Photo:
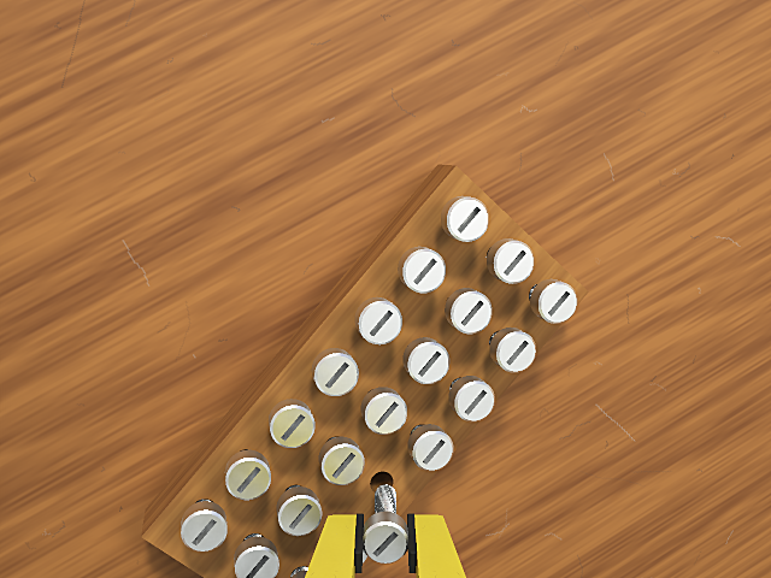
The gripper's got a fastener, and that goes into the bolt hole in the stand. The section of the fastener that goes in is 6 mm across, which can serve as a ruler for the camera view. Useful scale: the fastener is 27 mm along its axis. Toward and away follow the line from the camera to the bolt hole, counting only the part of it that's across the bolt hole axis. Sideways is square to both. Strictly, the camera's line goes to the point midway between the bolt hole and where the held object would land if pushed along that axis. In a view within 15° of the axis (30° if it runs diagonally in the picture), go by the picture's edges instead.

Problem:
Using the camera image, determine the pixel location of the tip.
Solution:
(385, 493)

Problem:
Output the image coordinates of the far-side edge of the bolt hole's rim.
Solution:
(386, 492)

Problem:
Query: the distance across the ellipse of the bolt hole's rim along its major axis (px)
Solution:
24

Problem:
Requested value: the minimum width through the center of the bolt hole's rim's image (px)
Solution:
21

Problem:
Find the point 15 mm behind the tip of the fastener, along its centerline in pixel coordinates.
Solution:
(385, 520)

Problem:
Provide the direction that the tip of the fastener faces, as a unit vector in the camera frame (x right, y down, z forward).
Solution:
[0.00, -0.20, 0.98]

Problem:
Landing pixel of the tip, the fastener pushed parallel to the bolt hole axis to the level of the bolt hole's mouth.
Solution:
(383, 490)

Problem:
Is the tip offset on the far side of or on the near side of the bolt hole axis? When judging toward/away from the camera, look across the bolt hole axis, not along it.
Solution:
far side

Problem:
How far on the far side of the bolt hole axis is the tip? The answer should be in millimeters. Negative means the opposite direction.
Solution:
2.4

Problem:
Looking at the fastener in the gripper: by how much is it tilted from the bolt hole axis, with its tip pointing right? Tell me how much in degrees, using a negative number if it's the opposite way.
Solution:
12

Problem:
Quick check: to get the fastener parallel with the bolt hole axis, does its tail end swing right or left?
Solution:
right

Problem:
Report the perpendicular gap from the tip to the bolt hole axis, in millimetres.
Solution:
2.4
